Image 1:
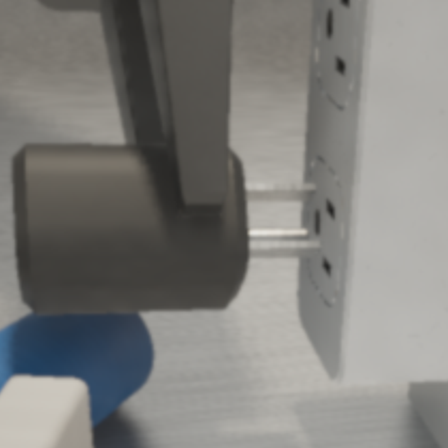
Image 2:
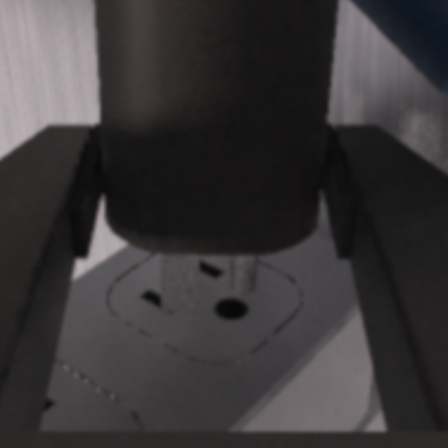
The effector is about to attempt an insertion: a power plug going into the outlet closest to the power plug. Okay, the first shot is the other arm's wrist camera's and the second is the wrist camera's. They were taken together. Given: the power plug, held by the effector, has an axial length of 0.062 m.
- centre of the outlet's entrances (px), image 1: (323, 230)
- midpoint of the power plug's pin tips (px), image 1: (311, 229)
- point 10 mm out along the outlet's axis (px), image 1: (278, 231)
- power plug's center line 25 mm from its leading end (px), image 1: (196, 230)
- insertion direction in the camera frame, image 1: [0.97, -0.05, 0.25]
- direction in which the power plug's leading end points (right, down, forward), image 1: [0.97, -0.05, 0.23]
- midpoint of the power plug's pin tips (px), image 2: (209, 287)
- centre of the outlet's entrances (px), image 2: (205, 295)
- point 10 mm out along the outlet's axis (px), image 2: (205, 249)
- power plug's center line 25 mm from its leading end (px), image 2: (212, 165)
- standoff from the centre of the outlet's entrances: 2.3 mm
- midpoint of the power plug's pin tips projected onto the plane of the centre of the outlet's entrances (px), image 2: (209, 297)
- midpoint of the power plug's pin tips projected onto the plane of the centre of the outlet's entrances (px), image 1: (322, 229)
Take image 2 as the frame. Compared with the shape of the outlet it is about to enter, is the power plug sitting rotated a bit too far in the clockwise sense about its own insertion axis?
No
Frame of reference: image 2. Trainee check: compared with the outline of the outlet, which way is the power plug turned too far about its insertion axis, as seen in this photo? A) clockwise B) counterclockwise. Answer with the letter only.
B
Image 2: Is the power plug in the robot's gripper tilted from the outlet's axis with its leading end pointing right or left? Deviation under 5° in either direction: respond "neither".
neither
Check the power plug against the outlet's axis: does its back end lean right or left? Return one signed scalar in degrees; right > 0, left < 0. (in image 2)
1
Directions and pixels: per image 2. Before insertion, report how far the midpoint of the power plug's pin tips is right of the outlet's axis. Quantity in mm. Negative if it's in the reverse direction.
0.8
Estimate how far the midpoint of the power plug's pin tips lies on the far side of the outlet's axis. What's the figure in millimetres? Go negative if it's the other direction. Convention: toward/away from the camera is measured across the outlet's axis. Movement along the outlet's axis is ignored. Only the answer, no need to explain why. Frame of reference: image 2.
-0.7
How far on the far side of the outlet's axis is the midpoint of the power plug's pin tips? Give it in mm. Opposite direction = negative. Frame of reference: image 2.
-0.7
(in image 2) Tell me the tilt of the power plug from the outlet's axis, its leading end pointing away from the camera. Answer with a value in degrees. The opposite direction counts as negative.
0
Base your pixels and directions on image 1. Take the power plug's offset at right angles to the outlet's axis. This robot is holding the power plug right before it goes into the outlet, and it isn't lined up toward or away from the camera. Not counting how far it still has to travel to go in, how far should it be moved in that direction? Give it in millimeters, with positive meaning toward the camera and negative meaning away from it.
+1.0 mm
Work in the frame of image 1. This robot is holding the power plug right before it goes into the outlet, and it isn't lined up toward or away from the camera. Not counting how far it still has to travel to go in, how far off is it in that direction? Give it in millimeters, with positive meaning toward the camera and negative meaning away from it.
-1.0 mm
